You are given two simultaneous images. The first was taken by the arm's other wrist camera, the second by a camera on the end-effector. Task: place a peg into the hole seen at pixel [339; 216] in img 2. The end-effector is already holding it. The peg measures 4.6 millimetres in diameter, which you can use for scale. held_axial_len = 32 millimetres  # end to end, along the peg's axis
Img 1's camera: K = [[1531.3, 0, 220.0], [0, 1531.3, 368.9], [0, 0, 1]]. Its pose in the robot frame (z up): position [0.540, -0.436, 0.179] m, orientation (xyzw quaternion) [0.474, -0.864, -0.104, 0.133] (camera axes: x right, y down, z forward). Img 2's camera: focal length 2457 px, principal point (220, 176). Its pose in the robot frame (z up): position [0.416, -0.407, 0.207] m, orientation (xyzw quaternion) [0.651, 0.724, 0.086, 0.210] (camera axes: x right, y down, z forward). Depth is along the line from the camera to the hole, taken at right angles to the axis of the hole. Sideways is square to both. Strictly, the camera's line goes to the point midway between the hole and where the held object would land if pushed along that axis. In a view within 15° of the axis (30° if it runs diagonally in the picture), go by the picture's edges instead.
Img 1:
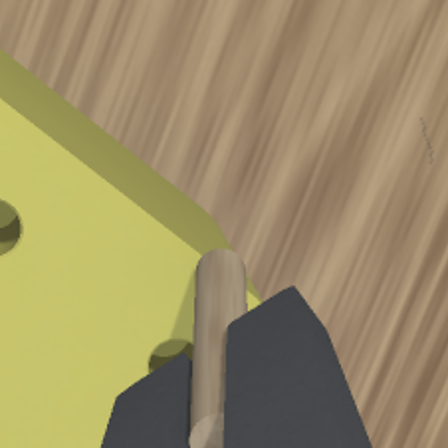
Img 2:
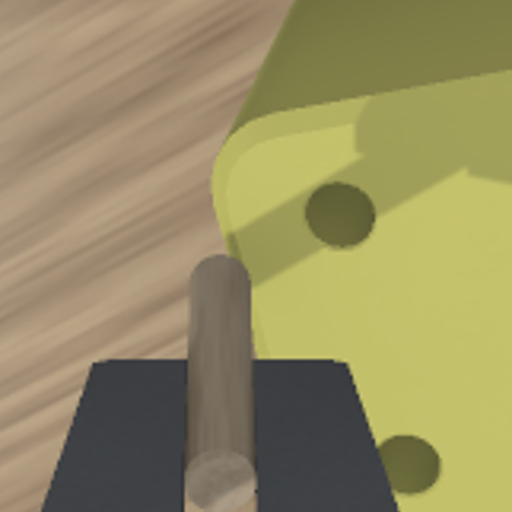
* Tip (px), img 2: (220, 282)
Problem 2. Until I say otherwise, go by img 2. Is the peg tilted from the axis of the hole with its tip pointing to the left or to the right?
Left
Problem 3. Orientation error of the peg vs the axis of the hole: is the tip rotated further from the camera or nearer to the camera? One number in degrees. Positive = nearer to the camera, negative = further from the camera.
-6
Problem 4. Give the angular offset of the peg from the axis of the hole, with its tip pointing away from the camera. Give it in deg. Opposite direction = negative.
6
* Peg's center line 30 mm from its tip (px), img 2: (220, 468)
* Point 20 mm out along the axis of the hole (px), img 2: (295, 338)
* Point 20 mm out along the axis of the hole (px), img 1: (201, 441)
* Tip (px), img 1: (220, 271)
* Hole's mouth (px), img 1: (176, 367)
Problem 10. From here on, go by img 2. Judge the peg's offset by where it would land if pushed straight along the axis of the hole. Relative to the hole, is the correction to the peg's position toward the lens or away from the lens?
Toward the lens
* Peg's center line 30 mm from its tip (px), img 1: (220, 429)
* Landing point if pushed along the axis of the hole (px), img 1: (218, 267)
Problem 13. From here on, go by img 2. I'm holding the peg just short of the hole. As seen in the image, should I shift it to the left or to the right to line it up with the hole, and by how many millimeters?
To the right, 6.5 mm
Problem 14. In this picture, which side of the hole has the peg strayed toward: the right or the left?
It has strayed toward the left.
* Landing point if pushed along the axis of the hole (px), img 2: (224, 273)
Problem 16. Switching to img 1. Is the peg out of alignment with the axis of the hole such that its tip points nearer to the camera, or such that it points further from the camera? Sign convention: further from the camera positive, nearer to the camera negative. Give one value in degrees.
-5
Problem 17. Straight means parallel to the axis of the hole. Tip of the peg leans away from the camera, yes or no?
No
